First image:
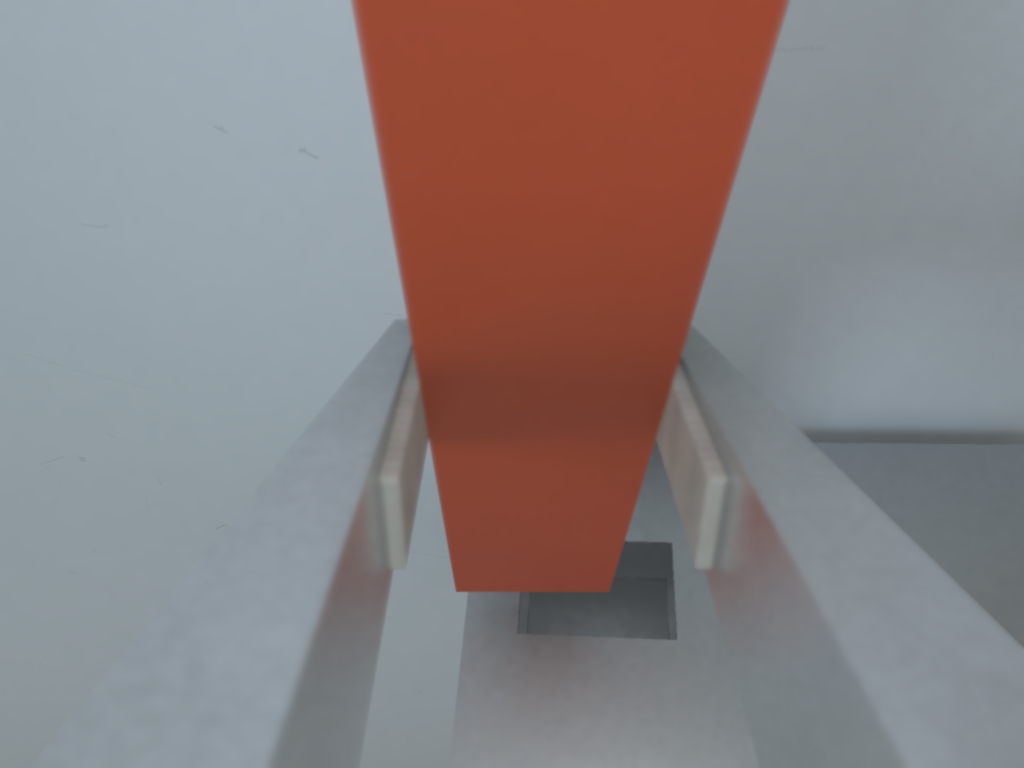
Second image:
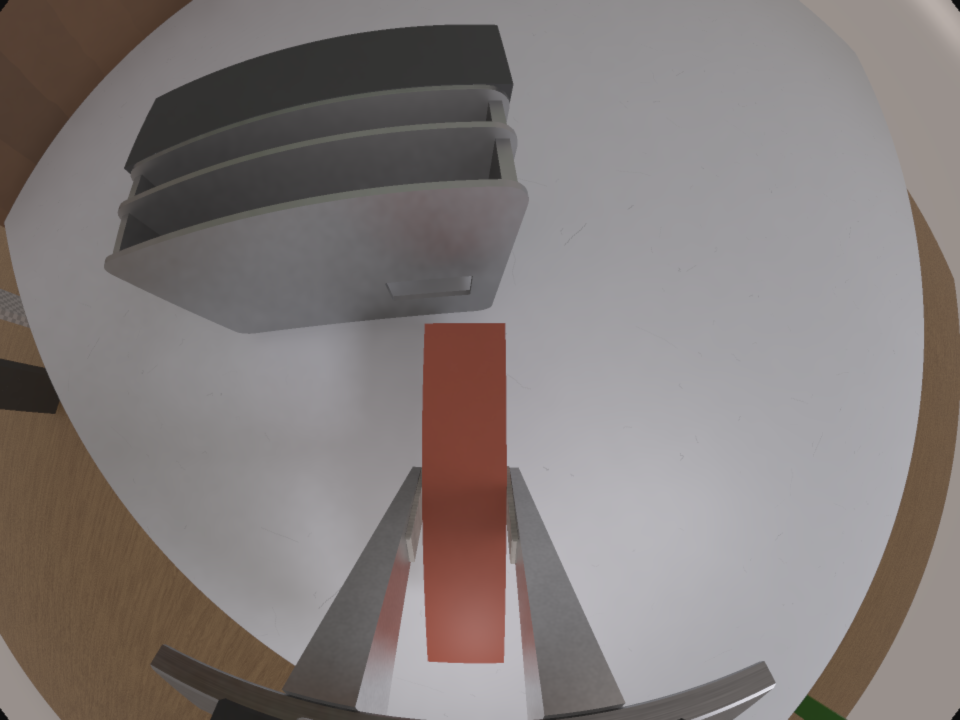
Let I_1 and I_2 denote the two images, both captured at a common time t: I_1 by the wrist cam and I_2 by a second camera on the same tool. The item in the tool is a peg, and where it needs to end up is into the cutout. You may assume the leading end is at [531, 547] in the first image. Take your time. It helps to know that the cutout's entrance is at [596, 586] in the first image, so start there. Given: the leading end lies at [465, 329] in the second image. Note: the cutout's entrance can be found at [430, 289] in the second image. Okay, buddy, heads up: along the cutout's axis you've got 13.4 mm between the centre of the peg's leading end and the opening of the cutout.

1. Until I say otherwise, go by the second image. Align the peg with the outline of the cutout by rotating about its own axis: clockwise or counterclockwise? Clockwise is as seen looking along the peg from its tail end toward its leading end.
clockwise
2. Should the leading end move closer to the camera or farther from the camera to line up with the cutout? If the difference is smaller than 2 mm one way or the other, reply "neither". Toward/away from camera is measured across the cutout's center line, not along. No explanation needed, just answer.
neither
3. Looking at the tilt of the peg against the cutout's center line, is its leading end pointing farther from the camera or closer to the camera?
farther
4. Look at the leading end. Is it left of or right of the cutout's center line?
right
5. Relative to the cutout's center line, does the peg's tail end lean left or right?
left
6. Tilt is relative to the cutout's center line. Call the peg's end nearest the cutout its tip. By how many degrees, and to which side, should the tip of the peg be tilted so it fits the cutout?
6° to the left
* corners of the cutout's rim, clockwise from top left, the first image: [523, 538], [672, 542], [677, 640], [517, 633]
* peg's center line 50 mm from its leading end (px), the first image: [542, 353]
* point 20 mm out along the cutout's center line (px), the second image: [434, 354]
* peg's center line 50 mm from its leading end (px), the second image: [465, 501]
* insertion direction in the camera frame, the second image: [-0.10, -0.99, 0.14]
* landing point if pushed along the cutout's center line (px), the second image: [461, 287]
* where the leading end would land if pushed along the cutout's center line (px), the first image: [538, 581]
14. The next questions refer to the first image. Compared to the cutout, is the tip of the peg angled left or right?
Left.
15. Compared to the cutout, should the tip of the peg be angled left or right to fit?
Right.
